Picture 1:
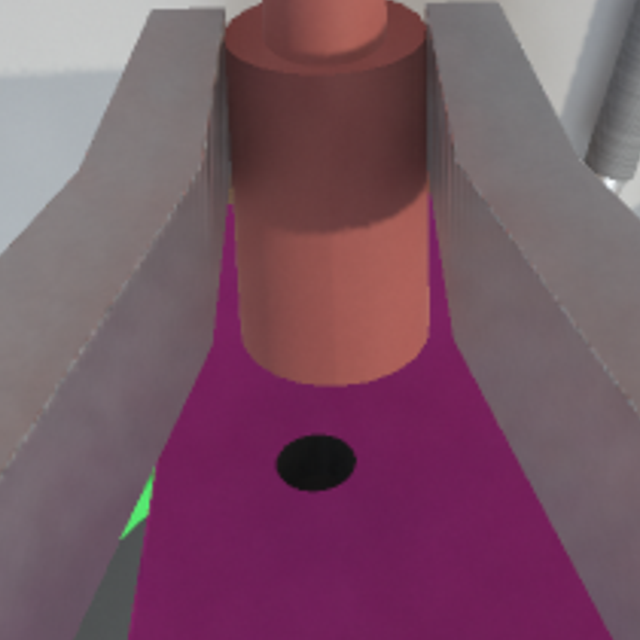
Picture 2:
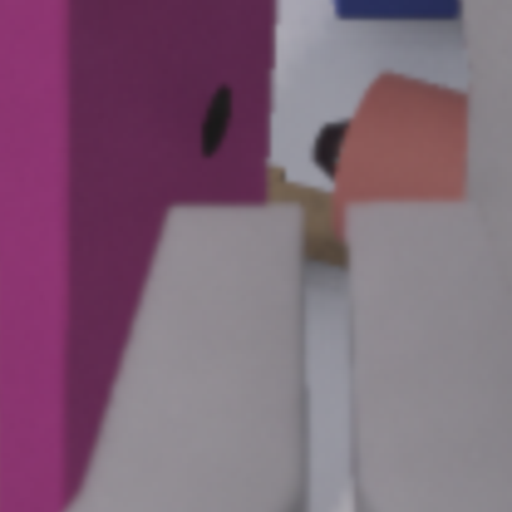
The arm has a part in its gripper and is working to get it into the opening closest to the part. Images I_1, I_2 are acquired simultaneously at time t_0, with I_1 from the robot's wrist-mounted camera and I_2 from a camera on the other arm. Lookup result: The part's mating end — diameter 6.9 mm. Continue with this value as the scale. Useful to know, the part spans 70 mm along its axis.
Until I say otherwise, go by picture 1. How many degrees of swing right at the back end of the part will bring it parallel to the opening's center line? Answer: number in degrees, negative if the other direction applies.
-1
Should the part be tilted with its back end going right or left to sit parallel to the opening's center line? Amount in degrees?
left, 1°
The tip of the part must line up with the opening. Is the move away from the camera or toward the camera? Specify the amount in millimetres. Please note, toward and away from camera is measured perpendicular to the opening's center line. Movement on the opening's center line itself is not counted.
away, 2.6 mm
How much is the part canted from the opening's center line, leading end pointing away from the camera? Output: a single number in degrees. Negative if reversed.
0
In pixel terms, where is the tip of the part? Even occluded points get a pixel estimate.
[336, 368]
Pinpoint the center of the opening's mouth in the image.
[315, 462]
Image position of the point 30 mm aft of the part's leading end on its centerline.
[326, 73]
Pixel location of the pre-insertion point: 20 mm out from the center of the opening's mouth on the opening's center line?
[304, 284]
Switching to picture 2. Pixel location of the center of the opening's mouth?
[216, 121]
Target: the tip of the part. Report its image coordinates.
[320, 143]
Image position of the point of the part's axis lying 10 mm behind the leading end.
[413, 170]
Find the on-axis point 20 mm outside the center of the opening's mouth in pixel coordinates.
[398, 171]
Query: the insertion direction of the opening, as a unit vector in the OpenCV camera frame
[-0.93, -0.23, 0.30]
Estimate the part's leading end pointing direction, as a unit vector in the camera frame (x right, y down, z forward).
[-0.92, -0.24, 0.31]
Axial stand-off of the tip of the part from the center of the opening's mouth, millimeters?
12.5 mm
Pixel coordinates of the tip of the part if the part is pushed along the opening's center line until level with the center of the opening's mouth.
[207, 112]
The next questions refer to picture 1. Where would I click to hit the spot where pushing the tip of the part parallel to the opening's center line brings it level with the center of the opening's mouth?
[343, 479]
